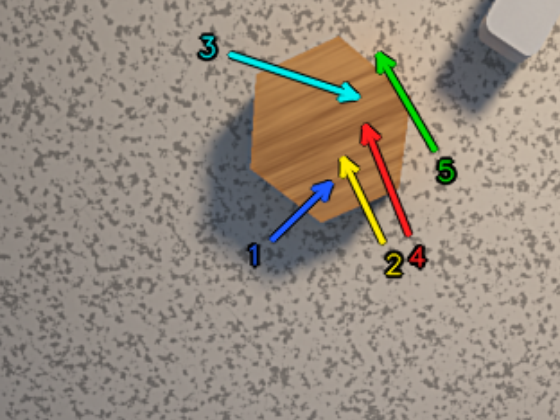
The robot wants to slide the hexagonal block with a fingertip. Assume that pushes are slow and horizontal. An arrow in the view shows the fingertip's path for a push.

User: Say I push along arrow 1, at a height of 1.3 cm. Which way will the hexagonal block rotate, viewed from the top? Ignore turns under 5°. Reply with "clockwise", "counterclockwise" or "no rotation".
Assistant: counterclockwise
